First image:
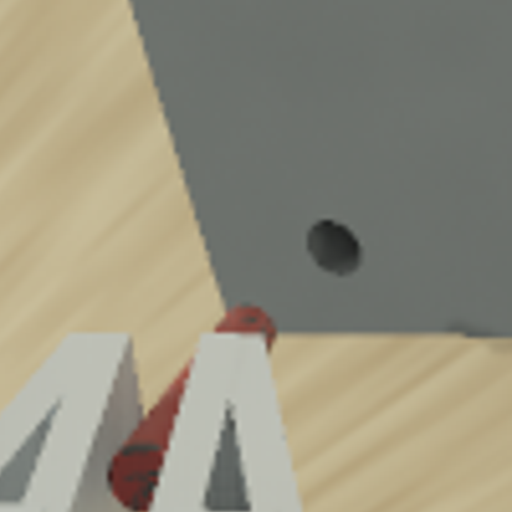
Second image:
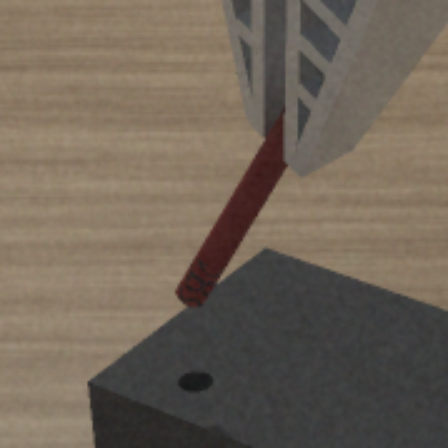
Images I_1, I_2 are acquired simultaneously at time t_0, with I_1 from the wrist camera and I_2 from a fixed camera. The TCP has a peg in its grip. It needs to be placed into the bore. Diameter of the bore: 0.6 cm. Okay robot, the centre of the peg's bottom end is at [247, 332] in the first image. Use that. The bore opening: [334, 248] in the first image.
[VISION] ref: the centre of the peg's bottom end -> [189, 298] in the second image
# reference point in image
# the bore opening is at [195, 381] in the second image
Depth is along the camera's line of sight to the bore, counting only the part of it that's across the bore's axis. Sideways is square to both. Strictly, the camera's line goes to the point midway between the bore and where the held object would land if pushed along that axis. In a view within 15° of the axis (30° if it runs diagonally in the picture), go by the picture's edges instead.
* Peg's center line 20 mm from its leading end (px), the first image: [210, 385]
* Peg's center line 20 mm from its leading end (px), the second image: [243, 208]
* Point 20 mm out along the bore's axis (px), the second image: [187, 281]
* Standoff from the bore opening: 16.6 mm
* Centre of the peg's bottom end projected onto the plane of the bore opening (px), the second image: [195, 381]
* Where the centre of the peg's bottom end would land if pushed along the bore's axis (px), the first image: [333, 247]

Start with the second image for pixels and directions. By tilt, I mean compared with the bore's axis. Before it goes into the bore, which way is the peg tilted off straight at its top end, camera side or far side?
Camera side

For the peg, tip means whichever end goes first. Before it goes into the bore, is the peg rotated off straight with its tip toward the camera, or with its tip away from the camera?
It's rotated with its tip away from the camera.
